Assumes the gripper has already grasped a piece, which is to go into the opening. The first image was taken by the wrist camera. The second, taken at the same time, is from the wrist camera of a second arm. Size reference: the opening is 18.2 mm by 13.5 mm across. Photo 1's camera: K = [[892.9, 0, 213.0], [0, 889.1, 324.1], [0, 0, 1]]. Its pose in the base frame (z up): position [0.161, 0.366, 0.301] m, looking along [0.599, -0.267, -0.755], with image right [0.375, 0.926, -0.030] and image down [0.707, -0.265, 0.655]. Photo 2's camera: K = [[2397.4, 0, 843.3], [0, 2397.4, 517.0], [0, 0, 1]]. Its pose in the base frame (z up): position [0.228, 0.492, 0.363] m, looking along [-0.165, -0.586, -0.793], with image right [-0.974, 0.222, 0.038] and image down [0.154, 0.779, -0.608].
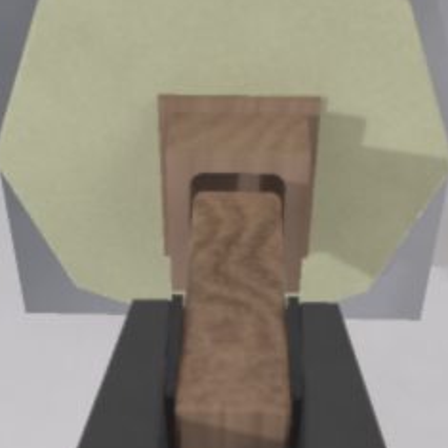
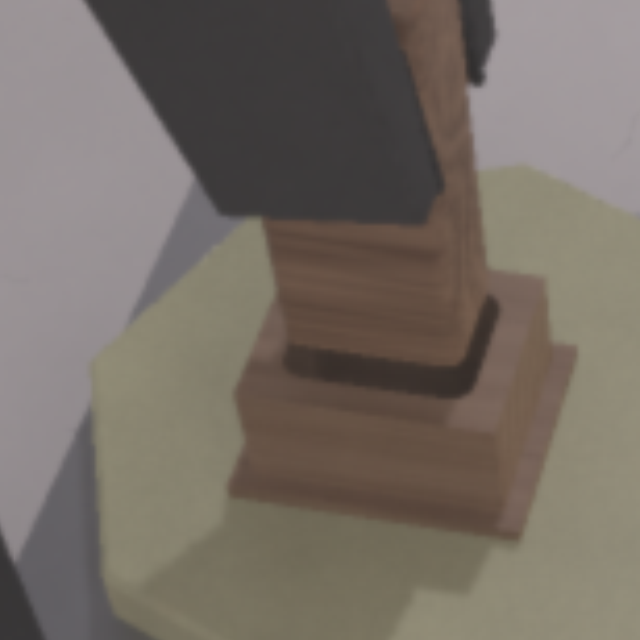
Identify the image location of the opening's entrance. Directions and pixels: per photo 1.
[236, 227]
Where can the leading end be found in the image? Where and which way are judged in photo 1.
[236, 239]
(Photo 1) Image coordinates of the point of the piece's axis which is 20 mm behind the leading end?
[234, 331]
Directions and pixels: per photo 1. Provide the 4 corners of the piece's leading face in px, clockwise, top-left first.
[197, 192], [277, 194], [272, 282], [199, 281]
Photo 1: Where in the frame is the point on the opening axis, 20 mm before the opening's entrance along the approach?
[235, 316]
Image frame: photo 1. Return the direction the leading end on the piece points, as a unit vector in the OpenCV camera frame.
[0.03, -0.65, 0.76]
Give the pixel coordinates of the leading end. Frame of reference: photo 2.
[389, 311]
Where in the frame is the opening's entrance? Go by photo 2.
[392, 334]
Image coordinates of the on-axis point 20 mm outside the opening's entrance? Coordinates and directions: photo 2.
[367, 180]
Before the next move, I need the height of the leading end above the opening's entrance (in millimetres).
3 mm
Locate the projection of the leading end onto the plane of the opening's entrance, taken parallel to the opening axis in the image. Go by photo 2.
[393, 334]
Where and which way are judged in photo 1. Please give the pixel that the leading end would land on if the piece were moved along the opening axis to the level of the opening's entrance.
[236, 227]
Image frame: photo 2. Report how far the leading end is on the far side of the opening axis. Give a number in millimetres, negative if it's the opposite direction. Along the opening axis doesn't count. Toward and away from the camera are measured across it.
0
